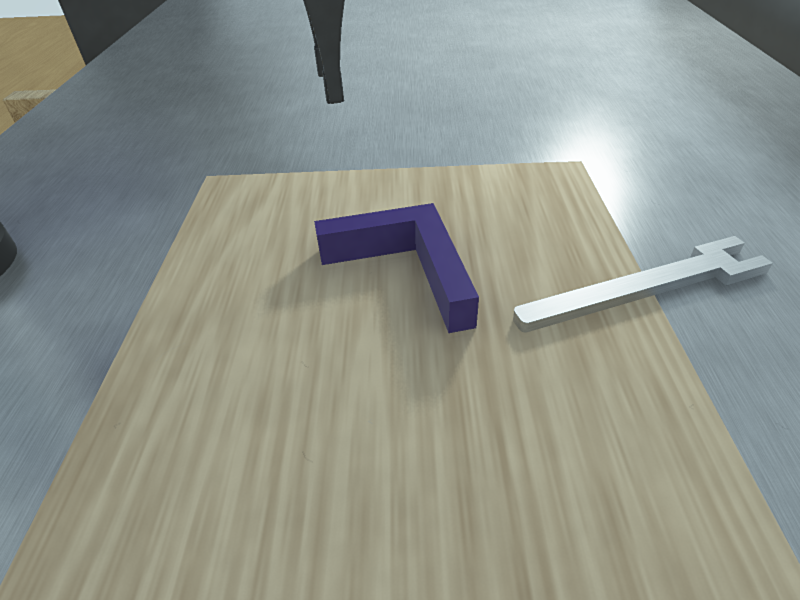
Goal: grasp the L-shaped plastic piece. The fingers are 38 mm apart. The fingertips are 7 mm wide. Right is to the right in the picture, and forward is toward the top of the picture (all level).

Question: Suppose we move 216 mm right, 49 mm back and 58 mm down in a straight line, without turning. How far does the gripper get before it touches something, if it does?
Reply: All the way
